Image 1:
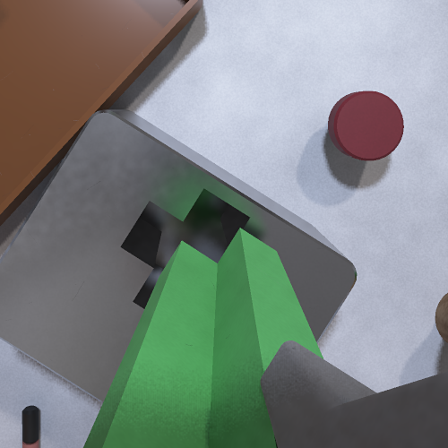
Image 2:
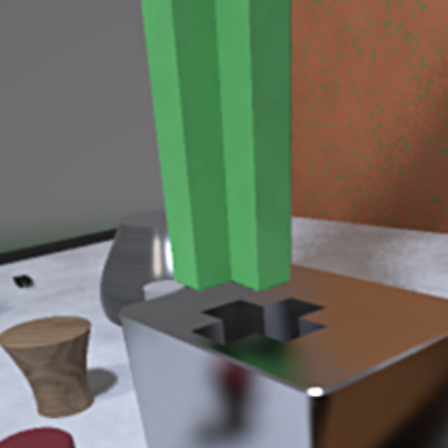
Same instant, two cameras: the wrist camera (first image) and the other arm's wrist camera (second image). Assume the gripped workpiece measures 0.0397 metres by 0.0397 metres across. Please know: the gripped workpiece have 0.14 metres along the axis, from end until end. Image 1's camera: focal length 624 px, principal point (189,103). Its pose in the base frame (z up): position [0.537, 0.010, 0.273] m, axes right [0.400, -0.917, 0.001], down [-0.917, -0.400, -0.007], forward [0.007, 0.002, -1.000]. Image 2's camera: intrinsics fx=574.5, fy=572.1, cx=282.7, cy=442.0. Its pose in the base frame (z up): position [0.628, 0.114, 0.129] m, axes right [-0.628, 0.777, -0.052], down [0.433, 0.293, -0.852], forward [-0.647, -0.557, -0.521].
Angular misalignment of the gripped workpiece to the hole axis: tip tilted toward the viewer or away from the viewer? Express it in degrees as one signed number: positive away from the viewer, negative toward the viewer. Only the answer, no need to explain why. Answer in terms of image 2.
3
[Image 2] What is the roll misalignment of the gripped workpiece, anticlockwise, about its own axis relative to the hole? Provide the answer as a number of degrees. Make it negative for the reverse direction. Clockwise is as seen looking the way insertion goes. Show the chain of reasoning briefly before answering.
Across its tip, its midline runs from (189,287) to (276,262)
Matched to the hole, that would run from (189,287) to (276,262)
So it's rolled about 0°
Answer: 0
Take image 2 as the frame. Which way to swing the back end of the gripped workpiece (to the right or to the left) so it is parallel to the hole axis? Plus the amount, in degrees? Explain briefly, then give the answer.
Tip at (235,274)
50 mm back along its center line: (225,102)
If it were straight, that would be at (218,102)
The difference has a component of 6.9 px to the right
At about 3.46 px/mm, that's 6.9 / 3.46 = 2.0 mm
Its back end leans asin(2.0 / 50) = 2° that way, so its tip points to the left
Answer: Left, 2°
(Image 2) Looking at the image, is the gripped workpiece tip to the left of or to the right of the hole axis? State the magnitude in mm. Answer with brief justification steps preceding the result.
Tip at (235,274), hole at (260,318)
Gap along the axis ≈ 12.6 mm
Pushed straight in, it lands at (238,310)
Its miss has a component of 21.0 px to the left
Scale that way ≈ 2.94 px/mm
Offset = 21.0 / 2.94 = 7.1 mm
Answer: Left, 7.1 mm
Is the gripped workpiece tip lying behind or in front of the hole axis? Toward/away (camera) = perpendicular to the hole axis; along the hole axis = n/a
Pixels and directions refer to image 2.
Behind
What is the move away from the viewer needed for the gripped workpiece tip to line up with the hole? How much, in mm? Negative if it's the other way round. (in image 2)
-10.3
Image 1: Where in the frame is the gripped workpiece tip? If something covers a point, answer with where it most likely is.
(224,292)
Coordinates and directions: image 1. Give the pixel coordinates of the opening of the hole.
(191,259)
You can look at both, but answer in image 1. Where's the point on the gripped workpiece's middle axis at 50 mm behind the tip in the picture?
(224,348)
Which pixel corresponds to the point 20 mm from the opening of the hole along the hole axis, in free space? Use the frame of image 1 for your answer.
(191,275)
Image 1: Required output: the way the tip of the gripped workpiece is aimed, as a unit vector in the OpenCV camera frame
[0.05, 0.04, 1.00]
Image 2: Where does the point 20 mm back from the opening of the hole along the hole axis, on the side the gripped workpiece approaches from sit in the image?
(255,257)
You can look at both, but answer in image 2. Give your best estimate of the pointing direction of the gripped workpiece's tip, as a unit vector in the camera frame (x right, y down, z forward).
[0.01, 0.83, 0.56]
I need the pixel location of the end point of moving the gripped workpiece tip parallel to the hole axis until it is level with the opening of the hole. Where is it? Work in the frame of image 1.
(222,281)
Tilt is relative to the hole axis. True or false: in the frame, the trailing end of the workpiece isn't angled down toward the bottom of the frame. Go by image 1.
True
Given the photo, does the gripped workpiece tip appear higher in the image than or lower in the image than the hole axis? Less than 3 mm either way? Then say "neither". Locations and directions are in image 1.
Lower
